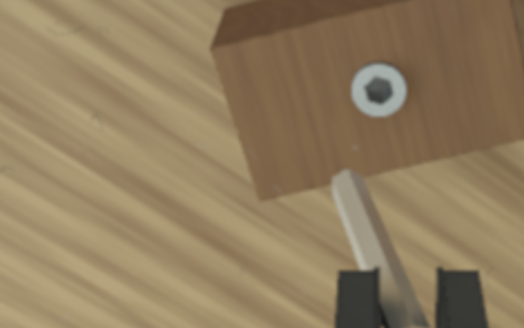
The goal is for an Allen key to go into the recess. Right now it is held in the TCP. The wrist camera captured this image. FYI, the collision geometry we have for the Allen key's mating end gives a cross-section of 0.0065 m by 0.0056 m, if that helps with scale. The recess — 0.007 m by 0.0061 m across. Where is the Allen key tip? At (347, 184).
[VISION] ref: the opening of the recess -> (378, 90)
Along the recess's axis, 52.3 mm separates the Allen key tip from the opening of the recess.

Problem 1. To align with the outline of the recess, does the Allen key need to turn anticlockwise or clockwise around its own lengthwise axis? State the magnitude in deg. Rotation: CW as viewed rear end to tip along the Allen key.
14° anticlockwise

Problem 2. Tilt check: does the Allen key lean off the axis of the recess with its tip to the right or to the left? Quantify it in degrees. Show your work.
Tip at (347, 184)
50 mm back along its center line: (395, 303)
If it were straight, that would be at (342, 318)
The difference has a component of 53.7 px to the right
At about 6.73 px/mm, that's 53.7 / 6.73 = 8.0 mm
Its rear end leans asin(8.0 / 50) = 9° that way, so its tip points to the left
Answer: 9° left

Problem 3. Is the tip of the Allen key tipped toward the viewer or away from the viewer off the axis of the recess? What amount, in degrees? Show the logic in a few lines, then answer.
Tip at (347, 184)
50 mm back along its center line: (395, 303)
If it were straight, that would be at (342, 318)
The difference has a component of 13.7 px toward the viewer
At about 5.87 px/mm, that's 13.7 / 5.87 = 2.3 mm
Its rear end leans asin(2.3 / 50) = 3° that way, so its tip points away from the viewer
Answer: 3° away

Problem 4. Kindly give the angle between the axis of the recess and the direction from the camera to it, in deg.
19

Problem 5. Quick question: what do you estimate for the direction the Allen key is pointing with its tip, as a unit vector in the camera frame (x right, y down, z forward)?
[-0.17, -0.45, 0.88]

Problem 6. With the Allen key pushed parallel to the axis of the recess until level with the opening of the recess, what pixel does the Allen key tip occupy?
(350, 90)
